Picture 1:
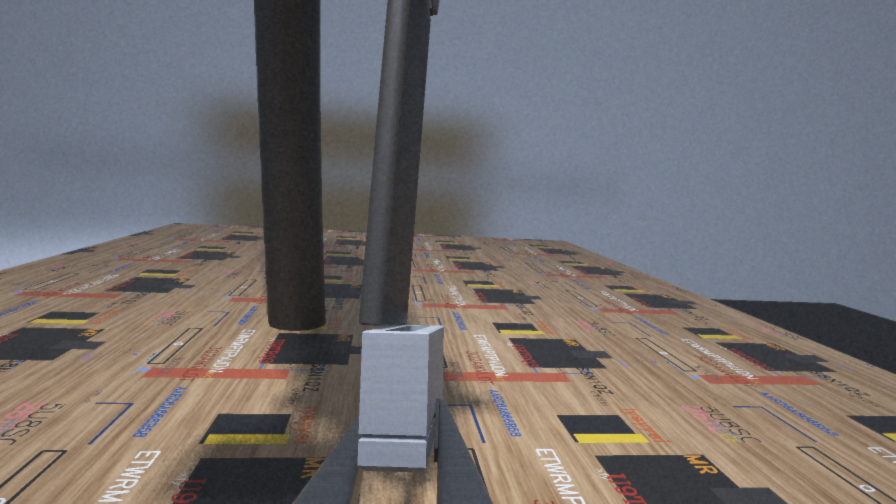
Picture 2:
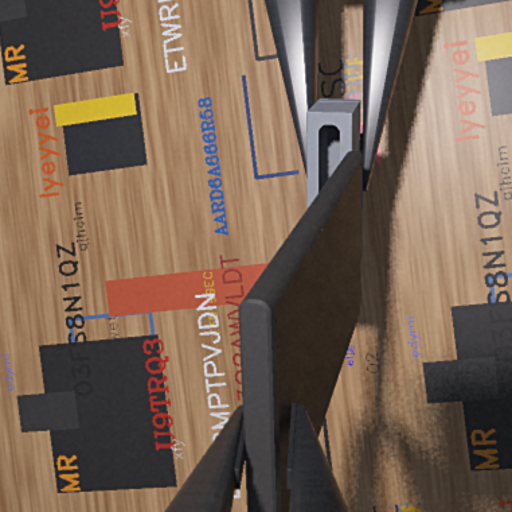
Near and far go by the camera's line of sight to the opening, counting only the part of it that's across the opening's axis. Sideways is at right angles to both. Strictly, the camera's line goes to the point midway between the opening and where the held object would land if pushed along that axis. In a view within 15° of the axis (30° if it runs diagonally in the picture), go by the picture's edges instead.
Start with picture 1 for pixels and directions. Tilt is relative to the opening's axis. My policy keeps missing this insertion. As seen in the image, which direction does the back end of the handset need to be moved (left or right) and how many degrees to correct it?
Left, 3 degrees
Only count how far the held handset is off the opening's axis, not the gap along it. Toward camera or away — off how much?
10.2 mm away from the camera.
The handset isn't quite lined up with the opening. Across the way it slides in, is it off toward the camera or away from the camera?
away
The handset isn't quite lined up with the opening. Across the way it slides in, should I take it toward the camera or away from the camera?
toward
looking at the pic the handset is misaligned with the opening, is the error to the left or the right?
to the left
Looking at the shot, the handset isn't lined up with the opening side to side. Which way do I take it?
Right
